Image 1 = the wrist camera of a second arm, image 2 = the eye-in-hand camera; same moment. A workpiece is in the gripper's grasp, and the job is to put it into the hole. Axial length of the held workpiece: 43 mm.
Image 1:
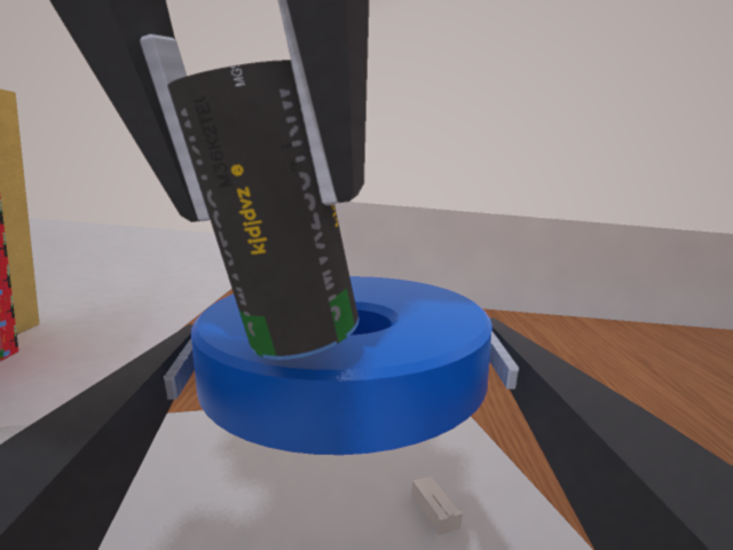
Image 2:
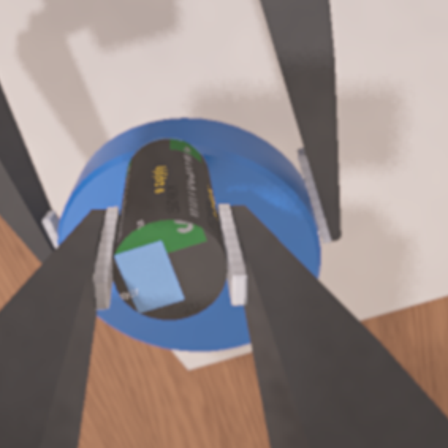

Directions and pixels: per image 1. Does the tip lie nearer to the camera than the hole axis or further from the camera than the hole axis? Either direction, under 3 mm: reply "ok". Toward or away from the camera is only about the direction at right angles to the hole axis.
nearer

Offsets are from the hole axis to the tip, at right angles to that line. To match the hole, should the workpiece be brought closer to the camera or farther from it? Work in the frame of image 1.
Farther

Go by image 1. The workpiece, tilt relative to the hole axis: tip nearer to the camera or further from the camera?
further

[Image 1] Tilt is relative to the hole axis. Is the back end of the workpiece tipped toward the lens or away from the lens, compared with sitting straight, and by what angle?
Toward the lens, 6.2°

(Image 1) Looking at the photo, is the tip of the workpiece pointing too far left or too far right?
It's pointing too far right.

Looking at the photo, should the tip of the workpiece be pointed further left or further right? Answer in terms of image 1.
It should be pointed further left.

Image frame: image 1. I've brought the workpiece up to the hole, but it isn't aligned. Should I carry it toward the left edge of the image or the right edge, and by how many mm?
The right edge, 9.0 mm

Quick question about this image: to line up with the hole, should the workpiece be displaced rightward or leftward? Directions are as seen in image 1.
It should be displaced rightward.

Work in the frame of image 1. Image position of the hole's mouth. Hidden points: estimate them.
(347, 316)

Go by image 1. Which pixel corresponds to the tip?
(304, 328)

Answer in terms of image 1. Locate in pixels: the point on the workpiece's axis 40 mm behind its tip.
(244, 99)

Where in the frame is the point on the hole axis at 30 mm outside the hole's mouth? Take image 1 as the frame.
(346, 192)

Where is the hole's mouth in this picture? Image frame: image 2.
(175, 245)

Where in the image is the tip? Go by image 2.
(167, 177)

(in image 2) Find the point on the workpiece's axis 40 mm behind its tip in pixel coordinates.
(169, 262)

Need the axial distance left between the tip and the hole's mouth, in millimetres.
6.4 mm

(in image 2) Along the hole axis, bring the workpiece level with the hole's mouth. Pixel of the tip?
(171, 163)

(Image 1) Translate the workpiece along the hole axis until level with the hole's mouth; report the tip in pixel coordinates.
(306, 360)

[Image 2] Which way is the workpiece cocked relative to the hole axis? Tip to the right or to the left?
left

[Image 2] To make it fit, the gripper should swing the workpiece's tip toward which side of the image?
Right
